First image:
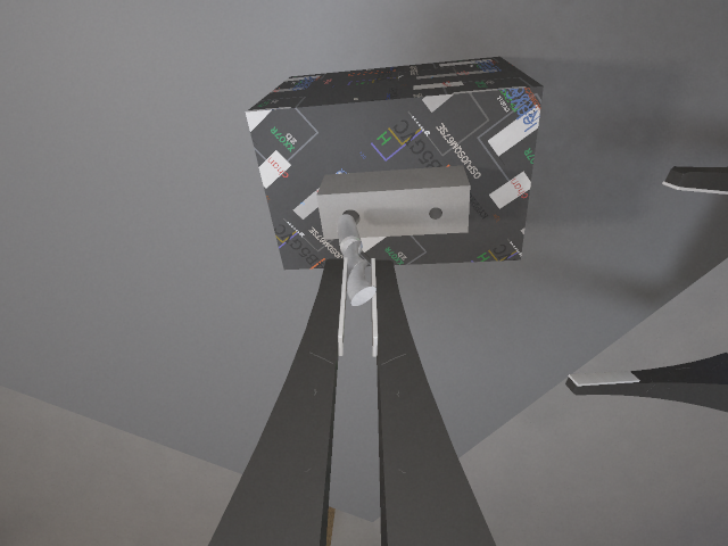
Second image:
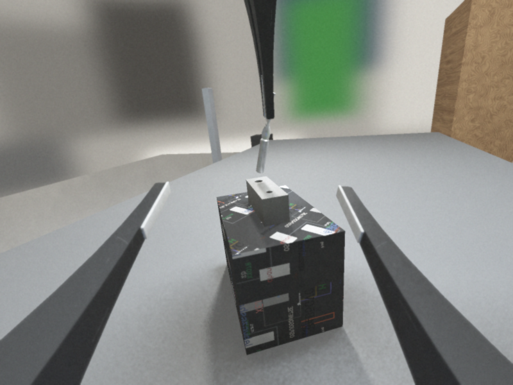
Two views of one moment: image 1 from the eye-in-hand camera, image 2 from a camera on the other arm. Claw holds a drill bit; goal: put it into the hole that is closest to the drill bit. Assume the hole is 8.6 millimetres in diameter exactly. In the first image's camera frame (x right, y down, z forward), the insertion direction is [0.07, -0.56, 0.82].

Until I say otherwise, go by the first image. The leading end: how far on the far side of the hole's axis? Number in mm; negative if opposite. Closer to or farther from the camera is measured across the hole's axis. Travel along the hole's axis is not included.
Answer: -1.9
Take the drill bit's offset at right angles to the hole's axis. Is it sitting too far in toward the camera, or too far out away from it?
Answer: Too far in toward the camera
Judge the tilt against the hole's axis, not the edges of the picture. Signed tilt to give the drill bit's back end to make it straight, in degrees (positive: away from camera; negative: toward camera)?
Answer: +14.2°
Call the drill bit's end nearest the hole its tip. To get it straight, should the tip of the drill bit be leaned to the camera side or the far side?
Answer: Lean it 14.2° to the camera side.
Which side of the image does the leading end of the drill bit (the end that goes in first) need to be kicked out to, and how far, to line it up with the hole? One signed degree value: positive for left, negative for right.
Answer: -7.2°
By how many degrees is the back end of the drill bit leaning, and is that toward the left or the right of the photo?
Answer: 7.2°, toward the right.
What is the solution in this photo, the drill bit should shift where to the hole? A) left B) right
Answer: B
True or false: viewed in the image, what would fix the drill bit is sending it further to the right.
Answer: True
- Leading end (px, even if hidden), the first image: (345, 222)
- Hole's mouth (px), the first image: (350, 218)
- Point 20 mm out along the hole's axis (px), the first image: (346, 239)
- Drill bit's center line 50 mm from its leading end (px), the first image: (355, 262)
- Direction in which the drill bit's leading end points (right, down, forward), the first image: [-0.10, -0.37, 0.92]
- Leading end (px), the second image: (259, 171)
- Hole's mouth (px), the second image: (258, 181)
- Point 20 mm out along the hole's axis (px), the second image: (256, 162)
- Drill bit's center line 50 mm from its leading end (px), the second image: (267, 122)
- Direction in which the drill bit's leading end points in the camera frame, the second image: [-0.14, 0.88, 0.45]
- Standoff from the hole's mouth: 9.3 mm
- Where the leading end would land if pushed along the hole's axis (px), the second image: (260, 180)
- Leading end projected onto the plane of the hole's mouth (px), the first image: (347, 213)
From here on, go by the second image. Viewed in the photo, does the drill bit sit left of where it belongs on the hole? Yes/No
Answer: No
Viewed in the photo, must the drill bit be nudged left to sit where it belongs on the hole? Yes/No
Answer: Yes
